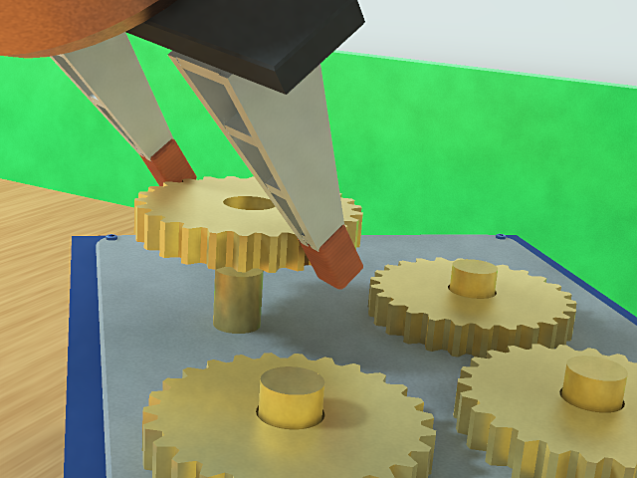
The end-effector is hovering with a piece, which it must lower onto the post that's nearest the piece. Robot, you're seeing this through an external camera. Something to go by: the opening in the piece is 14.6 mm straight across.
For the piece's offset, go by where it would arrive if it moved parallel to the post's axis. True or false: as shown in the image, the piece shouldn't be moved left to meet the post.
False
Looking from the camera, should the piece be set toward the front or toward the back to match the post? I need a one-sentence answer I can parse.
It should be set toward the back.
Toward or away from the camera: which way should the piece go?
Away from the camera
